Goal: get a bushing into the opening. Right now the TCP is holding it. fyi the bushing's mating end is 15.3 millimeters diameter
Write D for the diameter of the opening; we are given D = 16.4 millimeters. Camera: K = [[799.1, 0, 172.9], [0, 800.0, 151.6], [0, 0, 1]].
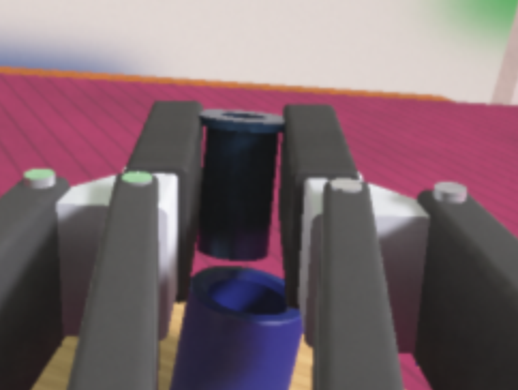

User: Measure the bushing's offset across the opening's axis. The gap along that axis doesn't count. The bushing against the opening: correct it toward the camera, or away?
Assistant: toward the camera
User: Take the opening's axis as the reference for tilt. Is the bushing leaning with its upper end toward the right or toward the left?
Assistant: Its upper end is leaning toward the left.
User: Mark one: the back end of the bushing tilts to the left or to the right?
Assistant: left
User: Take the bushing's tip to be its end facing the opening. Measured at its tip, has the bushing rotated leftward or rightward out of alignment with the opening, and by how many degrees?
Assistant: Rightward, 6°
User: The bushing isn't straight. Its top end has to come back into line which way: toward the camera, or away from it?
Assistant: toward
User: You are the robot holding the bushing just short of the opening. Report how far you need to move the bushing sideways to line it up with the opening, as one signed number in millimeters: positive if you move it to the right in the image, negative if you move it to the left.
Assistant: +5 mm
